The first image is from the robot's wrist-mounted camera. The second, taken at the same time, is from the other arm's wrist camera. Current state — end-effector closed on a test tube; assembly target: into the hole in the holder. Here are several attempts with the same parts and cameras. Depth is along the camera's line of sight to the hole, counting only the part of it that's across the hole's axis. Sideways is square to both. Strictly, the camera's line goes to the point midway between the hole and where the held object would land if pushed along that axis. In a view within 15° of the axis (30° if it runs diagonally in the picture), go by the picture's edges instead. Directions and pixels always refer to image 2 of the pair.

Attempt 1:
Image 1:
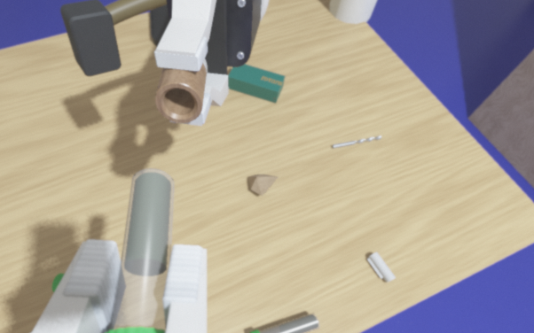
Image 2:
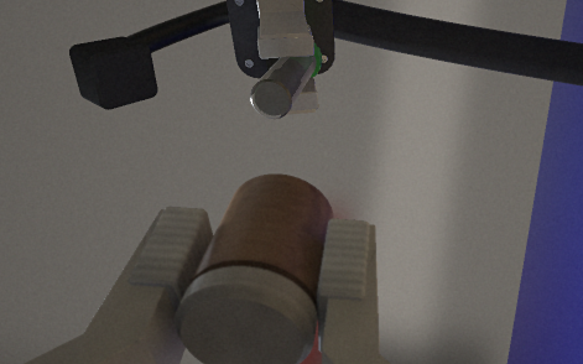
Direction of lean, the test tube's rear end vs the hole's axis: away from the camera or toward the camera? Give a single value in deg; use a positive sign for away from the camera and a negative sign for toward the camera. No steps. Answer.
4
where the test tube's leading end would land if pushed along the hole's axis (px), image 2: (209,214)

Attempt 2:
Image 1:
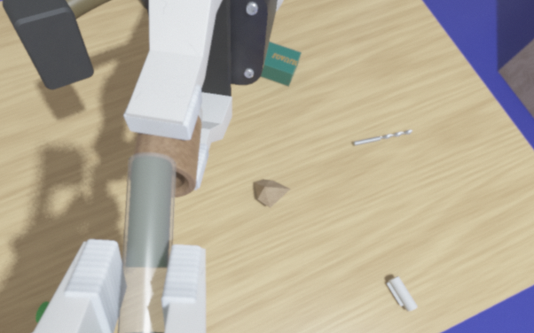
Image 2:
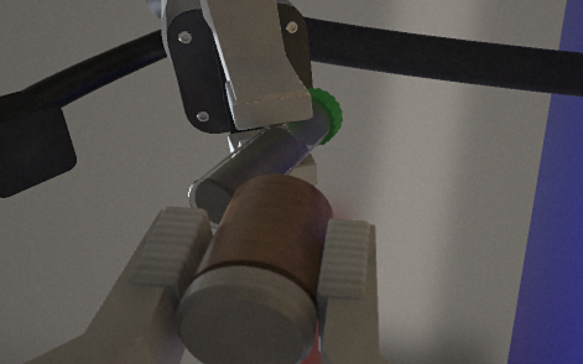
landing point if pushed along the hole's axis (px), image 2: (210,212)

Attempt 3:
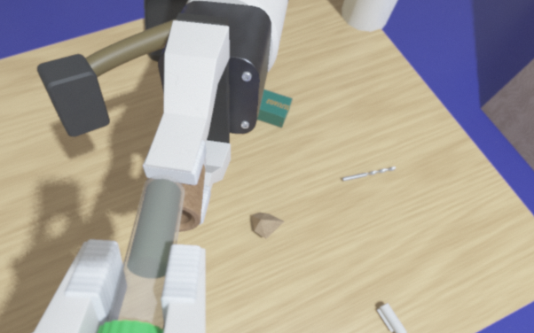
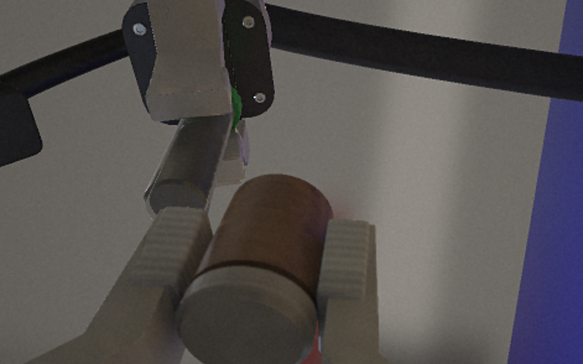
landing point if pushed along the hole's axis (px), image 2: (172,212)
